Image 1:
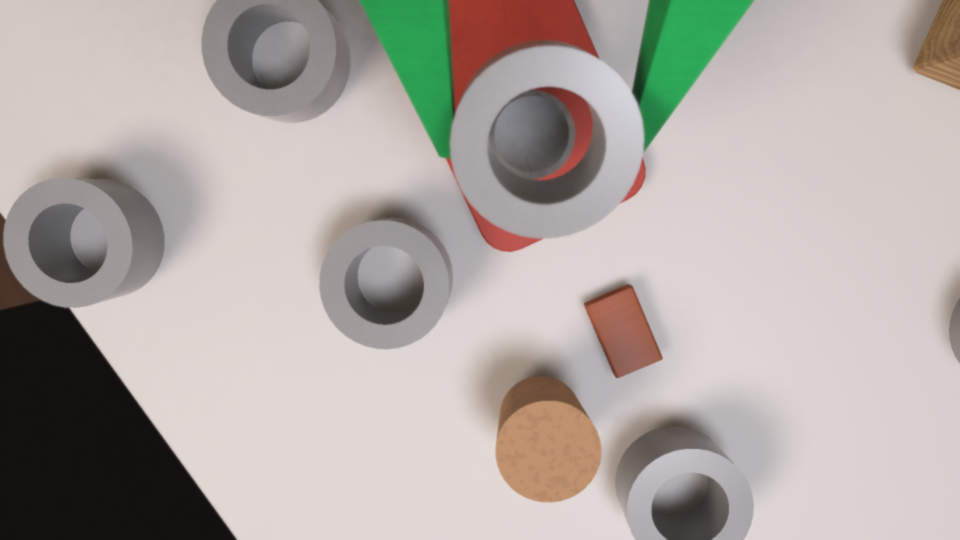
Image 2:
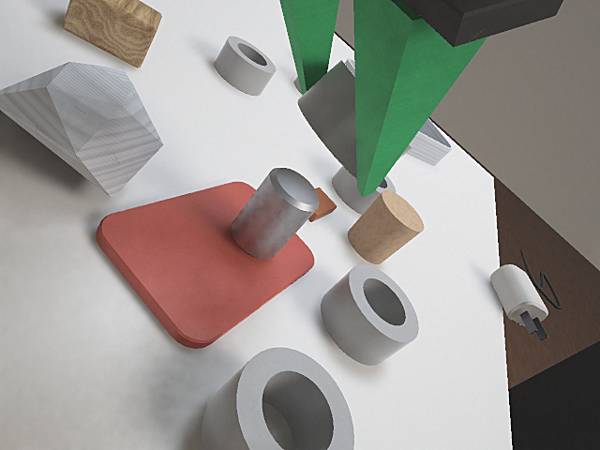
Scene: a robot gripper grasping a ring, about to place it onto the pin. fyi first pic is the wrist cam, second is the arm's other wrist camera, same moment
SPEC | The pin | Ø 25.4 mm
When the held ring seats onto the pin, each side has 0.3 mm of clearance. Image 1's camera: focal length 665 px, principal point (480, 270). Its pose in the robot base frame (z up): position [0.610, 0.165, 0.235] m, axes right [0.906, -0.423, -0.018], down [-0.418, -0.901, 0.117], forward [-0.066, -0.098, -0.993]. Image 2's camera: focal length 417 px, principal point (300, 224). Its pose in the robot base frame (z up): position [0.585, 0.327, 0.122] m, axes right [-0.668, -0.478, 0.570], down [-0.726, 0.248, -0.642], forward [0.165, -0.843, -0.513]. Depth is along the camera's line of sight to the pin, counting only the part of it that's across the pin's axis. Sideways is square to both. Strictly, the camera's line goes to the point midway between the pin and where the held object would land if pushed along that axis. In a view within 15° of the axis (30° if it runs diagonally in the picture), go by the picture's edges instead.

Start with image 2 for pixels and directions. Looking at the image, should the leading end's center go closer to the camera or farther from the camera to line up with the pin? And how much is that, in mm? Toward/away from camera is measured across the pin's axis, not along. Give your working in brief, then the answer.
Leading end at (332, 142), pin at (297, 185)
Gap along the axis ≈ 24.0 mm
Pushed straight on, it lands at (298, 184)
Its miss has a component of 1.2 px farther from the camera
Scale that way ≈ 1.07 px/mm
Offset = 1.2 / 1.07 = 1.1 mm
Answer: 1.1 mm closer
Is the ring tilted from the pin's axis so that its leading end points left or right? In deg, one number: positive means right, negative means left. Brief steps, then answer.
Leading end at (332, 142)
10 mm back along its center line: (352, 125)
If it were straight, that would be at (349, 123)
The difference has a component of 4.7 px right
At about 2.61 px/mm, that's 4.7 / 2.61 = 1.8 mm
Its tail end leans asin(1.8 / 10) = 10° that way, so its leading end points left
Answer: -10
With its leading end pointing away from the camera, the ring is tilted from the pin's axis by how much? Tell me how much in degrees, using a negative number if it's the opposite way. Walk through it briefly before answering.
If it were straight, the ring would be seen about 71° from end-on
It's seen about 82° from end-on
Its tail end leans 82 - 71 = 11° farther from the camera, so its leading end points closer to the camera
Answer: -11
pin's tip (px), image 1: (531, 134)
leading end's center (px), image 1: (540, 129)
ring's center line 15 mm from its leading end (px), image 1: (544, 141)
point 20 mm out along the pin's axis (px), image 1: (536, 127)
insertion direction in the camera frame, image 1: [0.02, -0.12, 0.99]
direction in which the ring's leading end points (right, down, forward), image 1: [0.02, -0.38, 0.93]
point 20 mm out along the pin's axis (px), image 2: (326, 150)
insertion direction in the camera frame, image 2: [-0.57, 0.64, 0.51]
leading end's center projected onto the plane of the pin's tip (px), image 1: (534, 137)
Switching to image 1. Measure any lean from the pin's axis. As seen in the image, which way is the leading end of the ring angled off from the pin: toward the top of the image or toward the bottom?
top
